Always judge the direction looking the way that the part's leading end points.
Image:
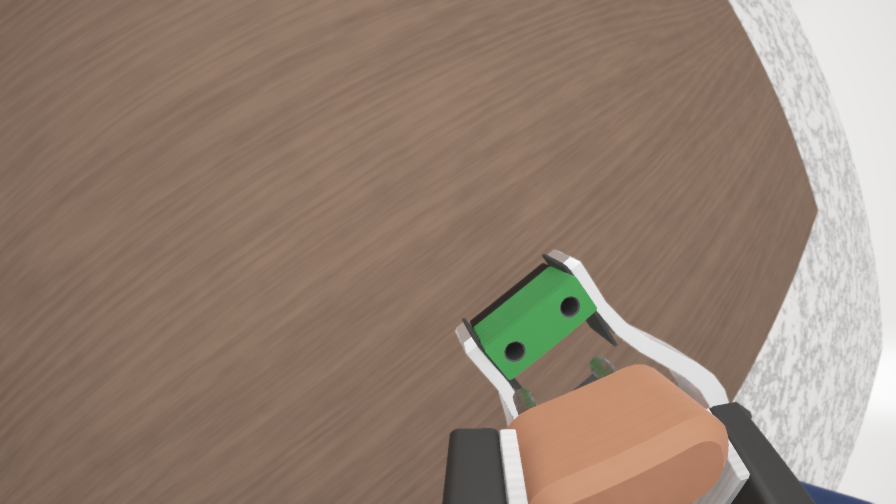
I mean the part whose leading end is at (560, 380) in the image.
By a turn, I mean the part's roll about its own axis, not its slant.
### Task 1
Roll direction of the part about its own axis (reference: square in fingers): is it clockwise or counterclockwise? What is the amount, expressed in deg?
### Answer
Counterclockwise, 22°
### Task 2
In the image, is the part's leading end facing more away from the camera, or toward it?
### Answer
Away
